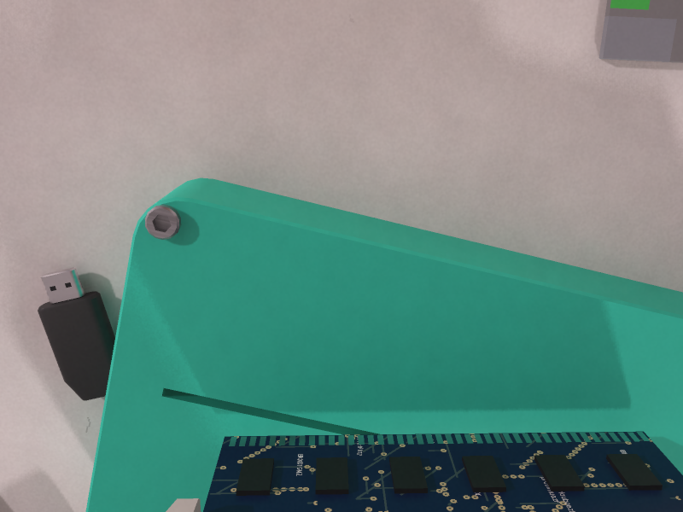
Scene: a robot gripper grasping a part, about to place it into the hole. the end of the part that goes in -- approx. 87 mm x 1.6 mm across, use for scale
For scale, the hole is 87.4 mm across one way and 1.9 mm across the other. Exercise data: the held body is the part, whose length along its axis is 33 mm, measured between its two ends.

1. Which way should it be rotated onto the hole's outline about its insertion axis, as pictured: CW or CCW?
CW
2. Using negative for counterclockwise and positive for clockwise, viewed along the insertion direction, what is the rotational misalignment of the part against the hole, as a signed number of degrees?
-14.1°
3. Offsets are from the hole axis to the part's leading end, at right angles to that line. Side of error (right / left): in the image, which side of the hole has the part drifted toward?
Right
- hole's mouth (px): (367, 435)
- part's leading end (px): (435, 436)
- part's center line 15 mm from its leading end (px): (448, 479)
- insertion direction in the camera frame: [-0.02, -0.27, 0.96]
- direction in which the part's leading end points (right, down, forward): [-0.02, -0.27, 0.96]
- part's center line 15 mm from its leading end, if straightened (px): (448, 479)
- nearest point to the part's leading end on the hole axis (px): (368, 442)
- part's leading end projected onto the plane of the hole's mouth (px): (433, 430)
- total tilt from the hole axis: 0.0°
